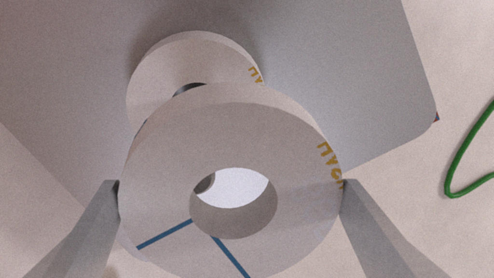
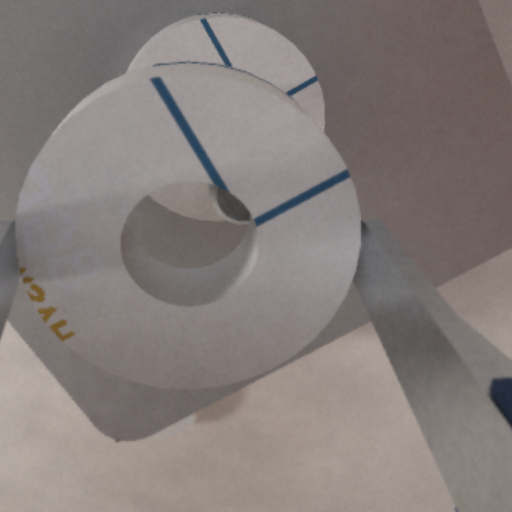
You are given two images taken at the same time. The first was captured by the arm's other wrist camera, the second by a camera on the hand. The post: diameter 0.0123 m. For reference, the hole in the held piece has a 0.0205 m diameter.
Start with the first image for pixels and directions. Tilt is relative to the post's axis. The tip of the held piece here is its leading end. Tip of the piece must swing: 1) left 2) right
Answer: 2

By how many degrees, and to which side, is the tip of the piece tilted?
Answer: 2° to the left

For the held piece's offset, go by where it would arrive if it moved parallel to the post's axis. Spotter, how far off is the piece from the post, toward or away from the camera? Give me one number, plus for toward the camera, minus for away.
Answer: +2.6 mm

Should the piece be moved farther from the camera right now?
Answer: Yes

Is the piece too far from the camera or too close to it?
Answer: Too close to the camera, by 2.6 mm.

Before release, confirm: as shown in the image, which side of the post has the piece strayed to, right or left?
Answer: Right

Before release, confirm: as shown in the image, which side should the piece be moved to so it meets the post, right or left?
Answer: Left

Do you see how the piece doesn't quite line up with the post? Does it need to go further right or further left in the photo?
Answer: It needs to go further left.
